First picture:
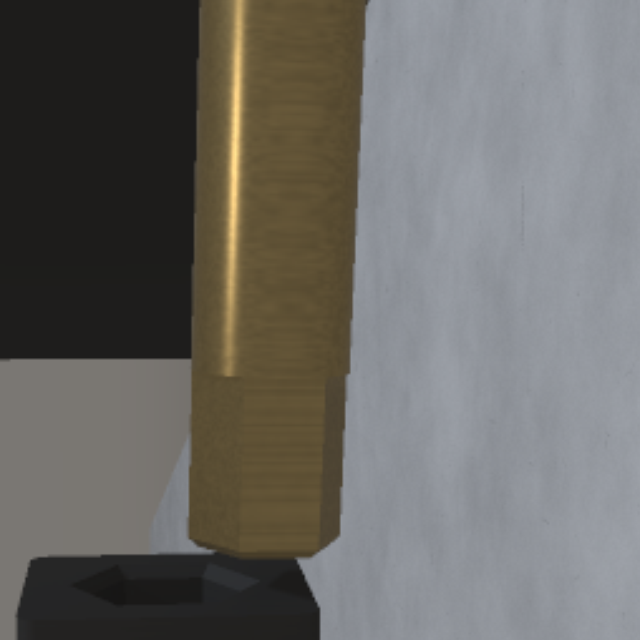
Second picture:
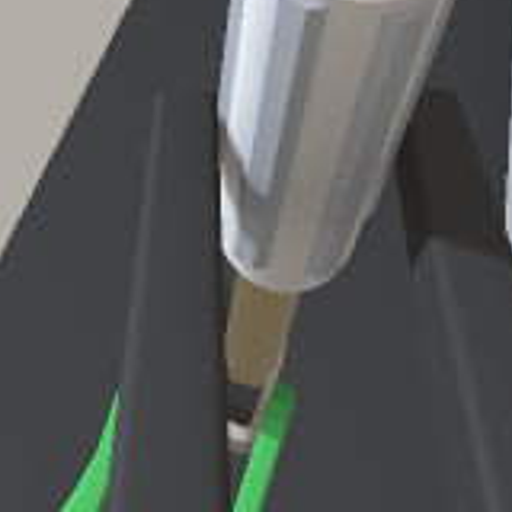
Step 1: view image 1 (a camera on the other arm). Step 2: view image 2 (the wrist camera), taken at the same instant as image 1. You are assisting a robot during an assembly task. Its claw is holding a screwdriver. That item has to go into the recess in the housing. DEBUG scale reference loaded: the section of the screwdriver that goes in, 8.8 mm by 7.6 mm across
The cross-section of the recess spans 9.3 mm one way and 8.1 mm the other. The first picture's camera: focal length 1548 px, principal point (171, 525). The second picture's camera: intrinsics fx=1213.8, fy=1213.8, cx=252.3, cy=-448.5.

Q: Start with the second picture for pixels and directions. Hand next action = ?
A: Tilt the screwdriver's rear end 2° left, pivoting on its tip. Roll it 7° clockwise, as seen from its rear end. Shift the screwdriver 4.9 mm left and 3.1 mm up in the image. Then slide it straight in.
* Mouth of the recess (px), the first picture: (165, 583)
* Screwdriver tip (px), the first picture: (264, 545)
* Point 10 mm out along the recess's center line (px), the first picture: (162, 411)
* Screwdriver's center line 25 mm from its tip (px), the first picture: (279, 90)
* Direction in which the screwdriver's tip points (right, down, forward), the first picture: [-0.02, 0.98, 0.20]
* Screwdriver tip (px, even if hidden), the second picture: (250, 357)
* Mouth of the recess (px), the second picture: (219, 338)
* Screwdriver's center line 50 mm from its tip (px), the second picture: (276, 250)
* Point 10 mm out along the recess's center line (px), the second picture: (220, 319)
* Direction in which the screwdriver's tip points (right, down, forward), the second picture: [-0.07, 0.73, 0.68]
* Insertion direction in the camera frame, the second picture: [-0.03, 0.73, 0.68]
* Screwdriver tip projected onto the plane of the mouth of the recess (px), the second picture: (249, 361)
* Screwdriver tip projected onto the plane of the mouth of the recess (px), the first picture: (264, 585)

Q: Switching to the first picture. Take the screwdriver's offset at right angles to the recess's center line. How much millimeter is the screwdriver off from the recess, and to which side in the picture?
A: 5.7 mm to the right

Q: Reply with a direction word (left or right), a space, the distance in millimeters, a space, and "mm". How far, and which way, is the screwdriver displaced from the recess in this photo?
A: right 5.7 mm
